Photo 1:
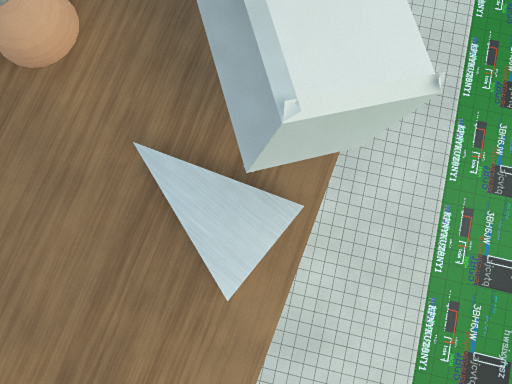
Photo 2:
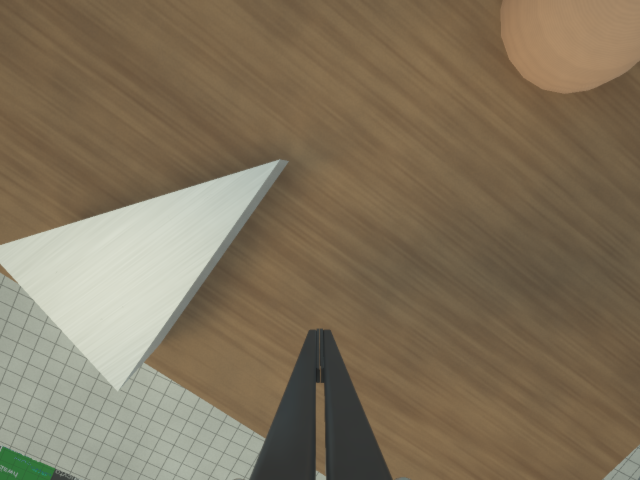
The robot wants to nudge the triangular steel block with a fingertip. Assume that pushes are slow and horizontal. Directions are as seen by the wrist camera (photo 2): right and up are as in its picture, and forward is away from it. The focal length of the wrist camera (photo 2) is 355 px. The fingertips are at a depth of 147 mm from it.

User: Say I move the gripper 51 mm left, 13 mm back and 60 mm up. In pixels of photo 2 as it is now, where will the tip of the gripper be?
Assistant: [185, 185]

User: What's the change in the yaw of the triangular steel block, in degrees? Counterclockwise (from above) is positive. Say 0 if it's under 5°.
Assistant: 28
